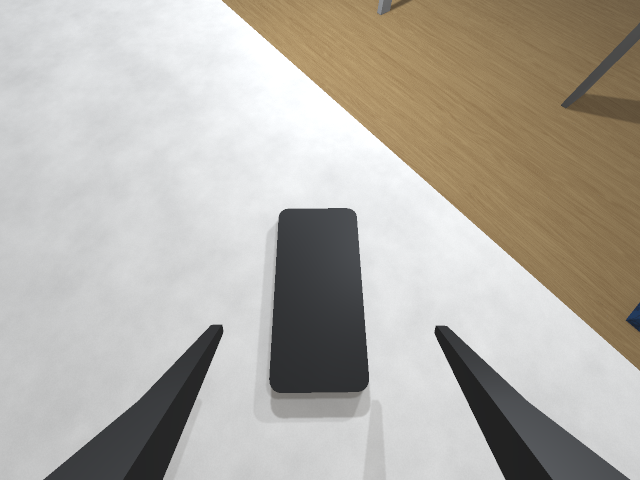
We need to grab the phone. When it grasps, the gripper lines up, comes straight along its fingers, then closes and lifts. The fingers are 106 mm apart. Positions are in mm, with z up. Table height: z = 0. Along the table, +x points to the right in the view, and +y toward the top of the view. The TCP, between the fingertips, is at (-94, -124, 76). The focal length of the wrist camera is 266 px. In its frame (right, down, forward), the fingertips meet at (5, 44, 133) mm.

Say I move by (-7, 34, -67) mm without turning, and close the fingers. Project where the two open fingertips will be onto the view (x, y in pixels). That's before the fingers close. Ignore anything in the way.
(249, 290) and (384, 291)

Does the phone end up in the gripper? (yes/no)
yes
